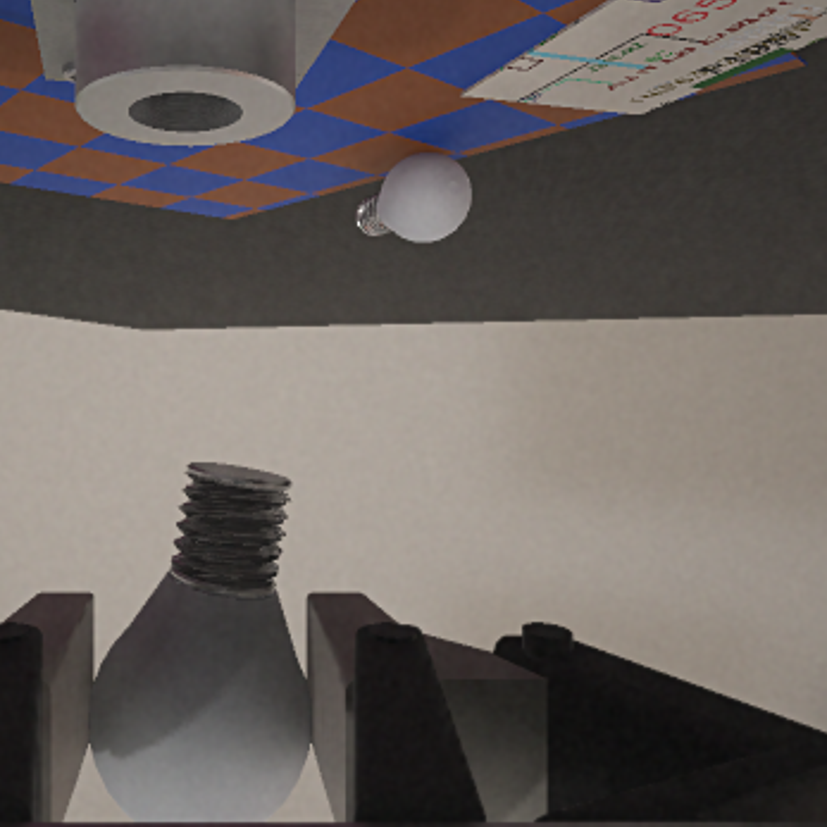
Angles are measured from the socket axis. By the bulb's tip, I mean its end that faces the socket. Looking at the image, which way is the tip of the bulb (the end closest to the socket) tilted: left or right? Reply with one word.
right
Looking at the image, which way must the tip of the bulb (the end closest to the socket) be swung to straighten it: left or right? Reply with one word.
left
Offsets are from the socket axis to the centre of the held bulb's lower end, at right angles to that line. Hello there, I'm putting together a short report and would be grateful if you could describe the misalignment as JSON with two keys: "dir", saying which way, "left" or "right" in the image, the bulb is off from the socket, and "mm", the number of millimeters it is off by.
{"dir": "right", "mm": 7.0}
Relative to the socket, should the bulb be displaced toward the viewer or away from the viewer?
Away from the viewer
